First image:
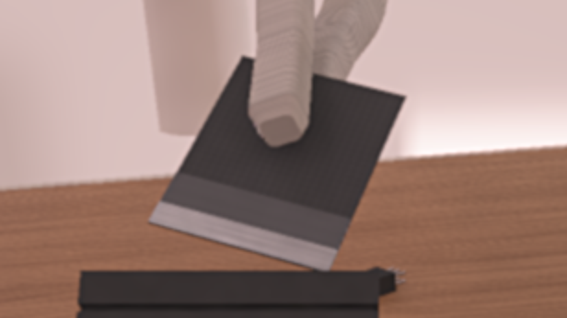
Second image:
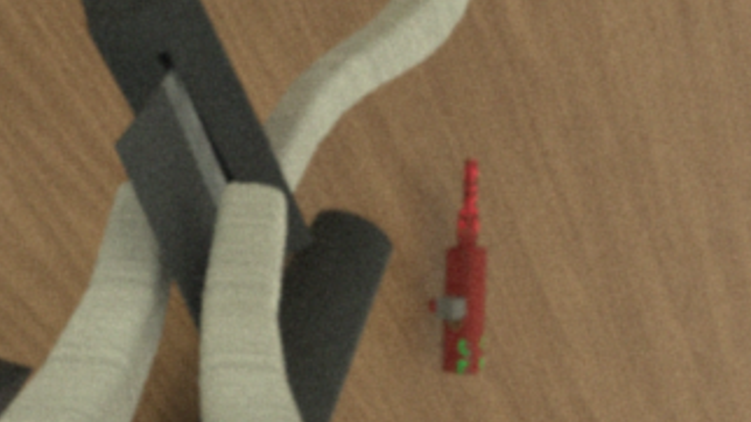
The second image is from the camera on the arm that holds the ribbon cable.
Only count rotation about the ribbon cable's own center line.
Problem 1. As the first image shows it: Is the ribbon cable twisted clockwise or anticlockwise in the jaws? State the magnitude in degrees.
Clockwise, 23°
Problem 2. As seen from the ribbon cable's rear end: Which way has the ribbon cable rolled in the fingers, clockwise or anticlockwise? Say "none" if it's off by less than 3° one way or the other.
Anticlockwise
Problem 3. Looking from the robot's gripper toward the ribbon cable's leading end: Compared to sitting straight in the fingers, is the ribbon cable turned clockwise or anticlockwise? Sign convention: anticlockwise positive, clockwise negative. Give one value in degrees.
23
